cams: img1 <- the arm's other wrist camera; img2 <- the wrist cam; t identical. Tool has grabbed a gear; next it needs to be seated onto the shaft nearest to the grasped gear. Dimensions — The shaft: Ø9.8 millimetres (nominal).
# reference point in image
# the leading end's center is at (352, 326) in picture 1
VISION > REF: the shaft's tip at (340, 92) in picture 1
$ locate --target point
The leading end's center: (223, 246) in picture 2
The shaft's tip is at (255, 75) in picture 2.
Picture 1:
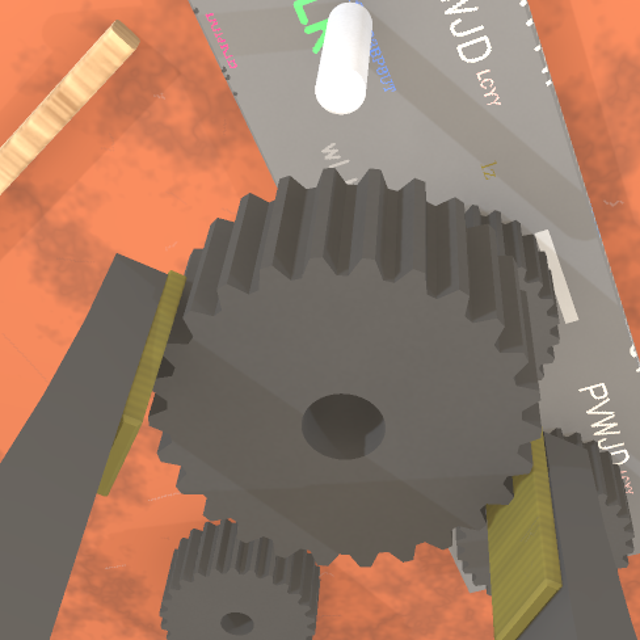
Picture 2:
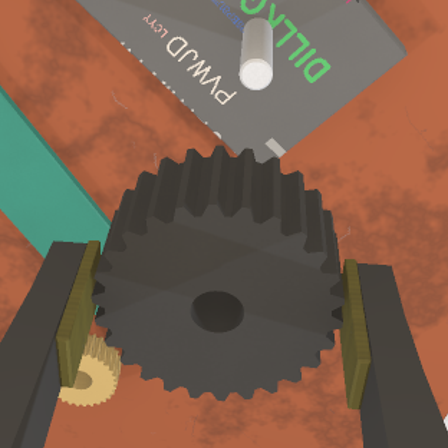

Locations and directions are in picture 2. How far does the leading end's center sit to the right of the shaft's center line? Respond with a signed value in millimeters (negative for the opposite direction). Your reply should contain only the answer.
-5.0

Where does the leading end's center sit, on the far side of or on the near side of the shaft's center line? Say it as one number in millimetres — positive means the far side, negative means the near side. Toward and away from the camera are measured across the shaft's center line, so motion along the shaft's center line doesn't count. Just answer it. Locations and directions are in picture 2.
+4.3

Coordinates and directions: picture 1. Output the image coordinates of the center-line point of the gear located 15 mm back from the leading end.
(346, 393)

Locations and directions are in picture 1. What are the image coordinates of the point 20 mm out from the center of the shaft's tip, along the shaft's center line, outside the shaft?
(334, 136)

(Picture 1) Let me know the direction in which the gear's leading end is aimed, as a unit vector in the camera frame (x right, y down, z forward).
[0.05, -0.59, 0.80]

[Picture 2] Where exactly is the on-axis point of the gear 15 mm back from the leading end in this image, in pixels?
(219, 290)

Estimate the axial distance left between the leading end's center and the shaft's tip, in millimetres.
83.5 mm

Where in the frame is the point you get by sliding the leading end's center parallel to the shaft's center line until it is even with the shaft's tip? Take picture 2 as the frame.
(237, 88)

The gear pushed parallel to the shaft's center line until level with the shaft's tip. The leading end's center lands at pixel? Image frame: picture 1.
(373, 84)
